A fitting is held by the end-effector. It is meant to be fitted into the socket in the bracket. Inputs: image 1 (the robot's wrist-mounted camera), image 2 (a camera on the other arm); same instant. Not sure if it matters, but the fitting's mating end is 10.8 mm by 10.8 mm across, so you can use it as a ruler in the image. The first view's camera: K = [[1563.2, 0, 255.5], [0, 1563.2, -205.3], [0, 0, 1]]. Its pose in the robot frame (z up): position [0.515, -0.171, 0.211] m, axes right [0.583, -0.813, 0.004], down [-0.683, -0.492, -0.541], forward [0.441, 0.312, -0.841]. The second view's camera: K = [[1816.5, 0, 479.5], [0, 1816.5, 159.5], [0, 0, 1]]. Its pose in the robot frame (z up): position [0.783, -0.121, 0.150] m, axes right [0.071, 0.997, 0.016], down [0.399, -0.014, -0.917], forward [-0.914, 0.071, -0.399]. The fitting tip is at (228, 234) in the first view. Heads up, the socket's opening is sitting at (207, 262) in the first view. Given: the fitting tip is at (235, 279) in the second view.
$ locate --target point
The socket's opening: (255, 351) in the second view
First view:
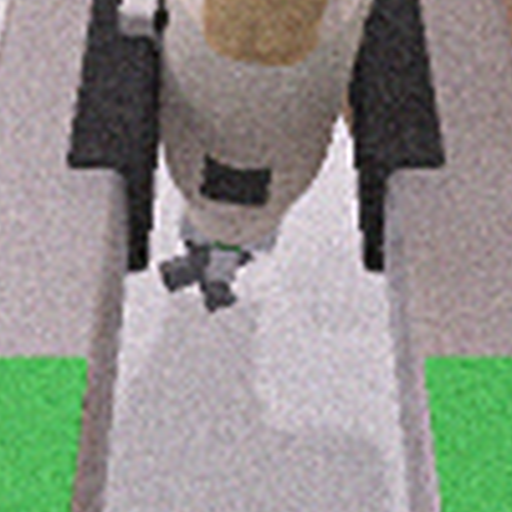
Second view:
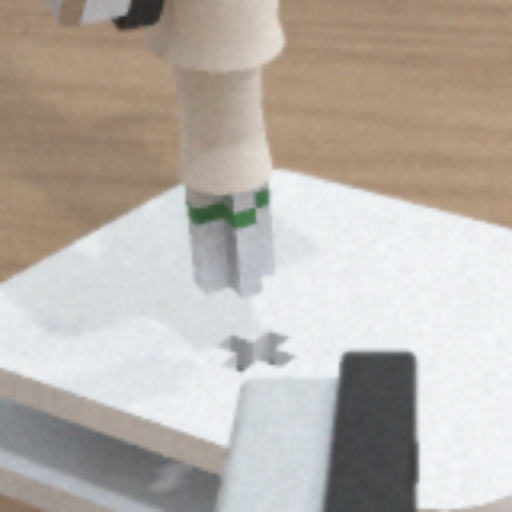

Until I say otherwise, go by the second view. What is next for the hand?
Tilt the fitting's back end 2.3° to the right and 3.1° further from the camera, pivoting on its tip. Turn it 28.8° anticlockwise, as seen from its back end. Move the fitting 0.0024 m to the right and 0.0011 m further from the camera. Then push it straight in.
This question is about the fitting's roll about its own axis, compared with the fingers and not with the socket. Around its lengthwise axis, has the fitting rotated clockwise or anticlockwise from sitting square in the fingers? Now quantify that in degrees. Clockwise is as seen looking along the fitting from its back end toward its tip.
8.4° clockwise
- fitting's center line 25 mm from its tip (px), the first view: (240, 153)
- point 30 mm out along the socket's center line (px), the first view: (201, 179)
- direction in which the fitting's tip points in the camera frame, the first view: [-0.07, 0.56, 0.83]
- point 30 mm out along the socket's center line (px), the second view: (248, 156)
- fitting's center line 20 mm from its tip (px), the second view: (224, 150)
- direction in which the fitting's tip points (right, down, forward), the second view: [0.02, 0.89, 0.45]
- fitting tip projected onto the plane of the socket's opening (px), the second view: (238, 355)
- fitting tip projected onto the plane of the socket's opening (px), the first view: (229, 264)
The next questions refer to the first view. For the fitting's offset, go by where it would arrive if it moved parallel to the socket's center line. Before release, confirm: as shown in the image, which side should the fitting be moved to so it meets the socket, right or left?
Left
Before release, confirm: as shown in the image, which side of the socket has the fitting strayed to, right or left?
Right
